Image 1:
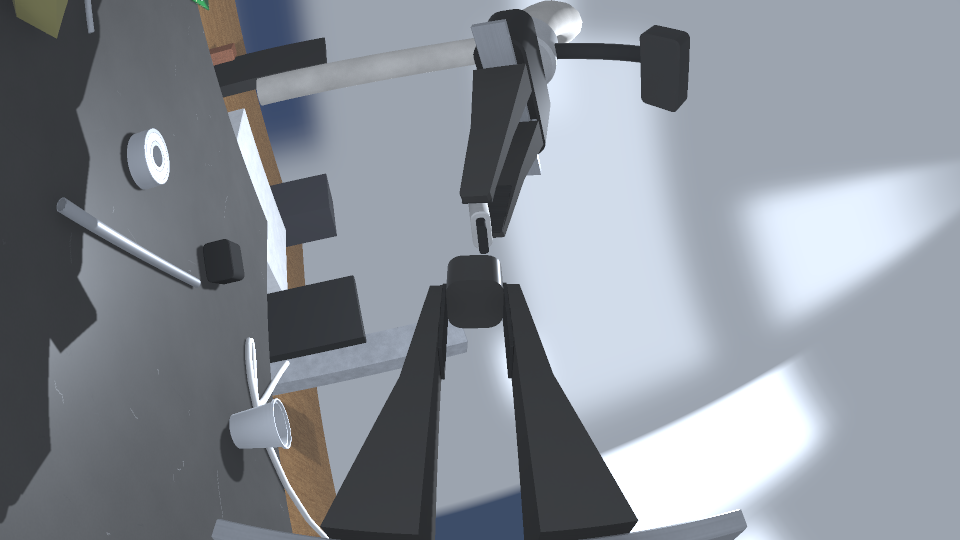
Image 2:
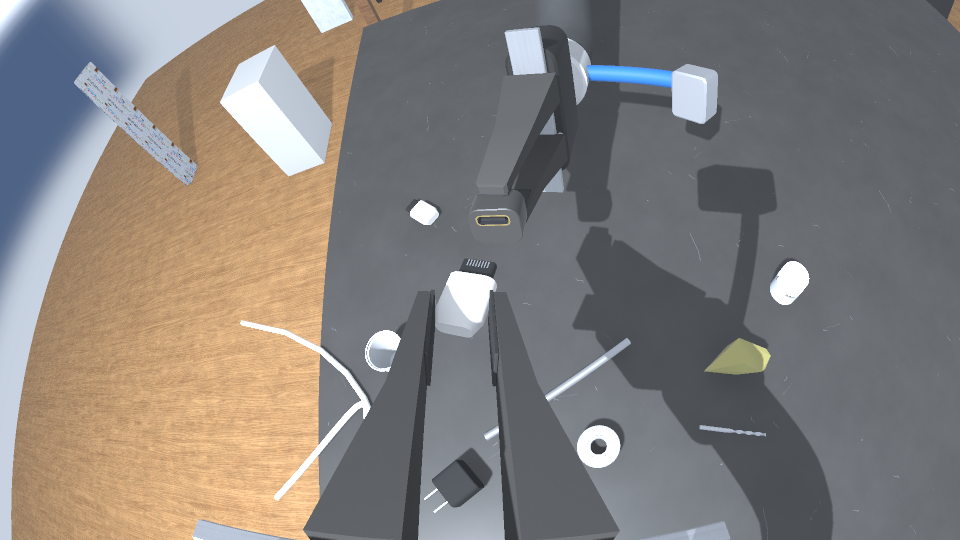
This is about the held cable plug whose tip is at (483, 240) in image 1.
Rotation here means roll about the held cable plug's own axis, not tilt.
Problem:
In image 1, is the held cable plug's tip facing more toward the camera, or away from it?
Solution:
toward

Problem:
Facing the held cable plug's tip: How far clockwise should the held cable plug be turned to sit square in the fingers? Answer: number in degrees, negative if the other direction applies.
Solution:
-11

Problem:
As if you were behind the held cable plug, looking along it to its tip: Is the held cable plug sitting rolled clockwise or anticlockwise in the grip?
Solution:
anticlockwise

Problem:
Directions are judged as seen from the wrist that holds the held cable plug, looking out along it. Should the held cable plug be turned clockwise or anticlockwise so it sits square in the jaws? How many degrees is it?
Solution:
clockwise, 11 deg

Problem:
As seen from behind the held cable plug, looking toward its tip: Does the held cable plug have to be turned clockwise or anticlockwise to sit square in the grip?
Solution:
clockwise
